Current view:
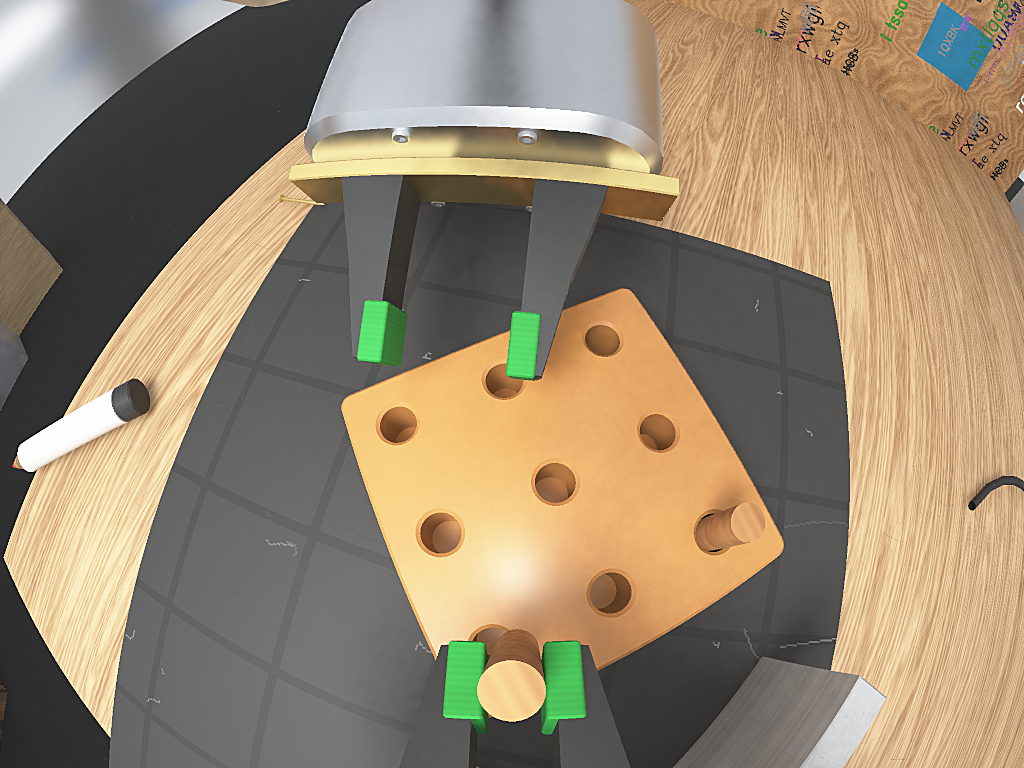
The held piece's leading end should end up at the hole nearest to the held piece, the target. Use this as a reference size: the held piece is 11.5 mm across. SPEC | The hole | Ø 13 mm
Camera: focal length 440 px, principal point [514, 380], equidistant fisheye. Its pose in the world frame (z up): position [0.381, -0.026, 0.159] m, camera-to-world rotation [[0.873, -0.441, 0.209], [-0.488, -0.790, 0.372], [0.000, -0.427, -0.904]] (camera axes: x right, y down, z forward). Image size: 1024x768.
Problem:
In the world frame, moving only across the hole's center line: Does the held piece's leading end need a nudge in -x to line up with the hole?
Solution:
yes
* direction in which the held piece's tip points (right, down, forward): [0.03, 0.43, 0.90]

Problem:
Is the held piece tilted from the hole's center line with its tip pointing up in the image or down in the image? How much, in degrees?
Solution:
0 deg

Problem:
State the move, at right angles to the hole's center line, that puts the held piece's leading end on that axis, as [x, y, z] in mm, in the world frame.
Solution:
[-7.2, 1.6, 0.0]
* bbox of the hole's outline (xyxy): [470, 628, 514, 669]

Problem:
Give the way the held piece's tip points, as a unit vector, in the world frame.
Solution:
[0.02, -0.01, -1.00]
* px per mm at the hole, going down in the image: 3.2
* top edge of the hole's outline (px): [492, 628]
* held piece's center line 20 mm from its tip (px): [515, 663]
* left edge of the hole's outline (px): [470, 648]

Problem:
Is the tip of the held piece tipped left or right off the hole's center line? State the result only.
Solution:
right
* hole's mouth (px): [492, 648]

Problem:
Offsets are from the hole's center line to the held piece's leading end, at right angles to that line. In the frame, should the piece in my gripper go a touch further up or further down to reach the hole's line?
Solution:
down

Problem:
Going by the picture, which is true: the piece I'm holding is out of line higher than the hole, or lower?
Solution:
higher
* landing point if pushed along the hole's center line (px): [516, 642]

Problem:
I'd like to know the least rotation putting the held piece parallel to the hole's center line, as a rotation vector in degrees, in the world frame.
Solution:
[1, 1, 0]
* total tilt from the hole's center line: 2 deg
